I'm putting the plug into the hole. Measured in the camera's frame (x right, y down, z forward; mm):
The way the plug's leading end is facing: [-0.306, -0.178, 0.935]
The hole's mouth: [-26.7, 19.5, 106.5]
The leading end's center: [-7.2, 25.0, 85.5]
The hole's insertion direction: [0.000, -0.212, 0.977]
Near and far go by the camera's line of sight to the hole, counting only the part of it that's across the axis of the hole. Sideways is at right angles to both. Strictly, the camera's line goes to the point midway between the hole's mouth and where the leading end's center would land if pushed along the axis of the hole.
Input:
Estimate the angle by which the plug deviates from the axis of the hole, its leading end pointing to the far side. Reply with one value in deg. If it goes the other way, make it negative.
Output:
+8.2
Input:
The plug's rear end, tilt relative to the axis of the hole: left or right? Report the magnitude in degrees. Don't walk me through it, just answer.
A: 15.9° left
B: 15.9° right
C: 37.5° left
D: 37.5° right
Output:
B
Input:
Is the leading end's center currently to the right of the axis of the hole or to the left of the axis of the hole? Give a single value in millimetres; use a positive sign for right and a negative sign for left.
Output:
+18.5
